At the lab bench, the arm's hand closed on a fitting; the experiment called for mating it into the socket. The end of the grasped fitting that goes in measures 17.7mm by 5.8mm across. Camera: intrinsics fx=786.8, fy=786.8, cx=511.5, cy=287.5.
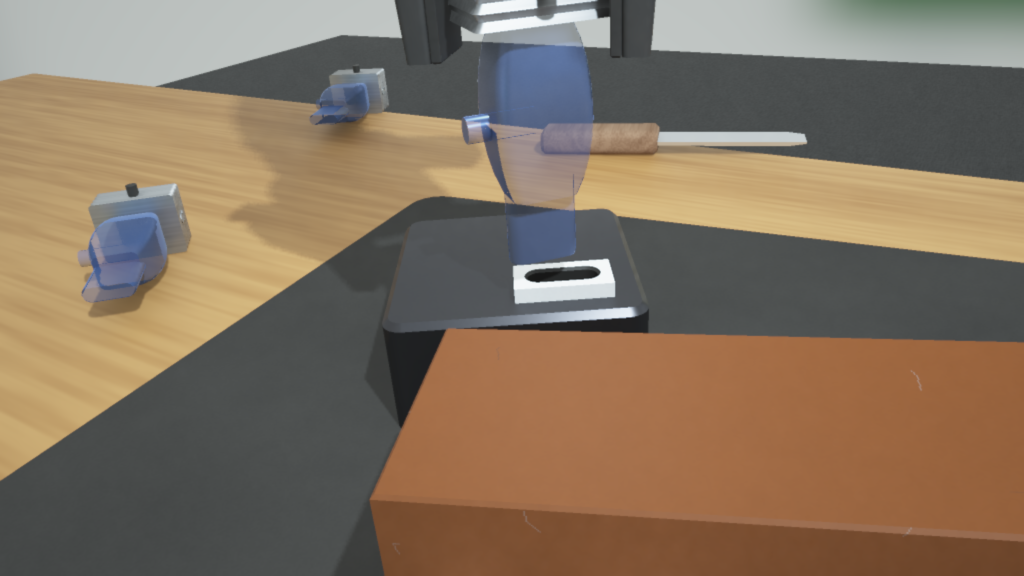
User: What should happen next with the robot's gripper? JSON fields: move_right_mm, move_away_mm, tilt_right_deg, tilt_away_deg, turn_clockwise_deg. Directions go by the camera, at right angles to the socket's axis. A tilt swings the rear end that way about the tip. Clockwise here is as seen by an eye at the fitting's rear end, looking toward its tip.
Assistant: {"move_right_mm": 4.8, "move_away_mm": 2.8, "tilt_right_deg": 0, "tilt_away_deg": 0, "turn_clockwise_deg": 18}

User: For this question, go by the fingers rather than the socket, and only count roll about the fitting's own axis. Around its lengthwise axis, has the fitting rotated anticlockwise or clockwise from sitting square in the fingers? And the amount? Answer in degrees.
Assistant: anticlockwise, 28.7°
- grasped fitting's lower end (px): [543, 256]
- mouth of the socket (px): [562, 274]
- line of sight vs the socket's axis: 63.2°
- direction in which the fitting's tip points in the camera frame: [0.07, 0.88, 0.46]
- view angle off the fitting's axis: 64.5°
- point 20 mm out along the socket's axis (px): [559, 202]
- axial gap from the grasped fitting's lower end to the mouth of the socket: 6.8 mm
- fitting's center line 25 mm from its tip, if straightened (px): [537, 162]
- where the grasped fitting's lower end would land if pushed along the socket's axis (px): [544, 279]
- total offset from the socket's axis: 5.5 mm
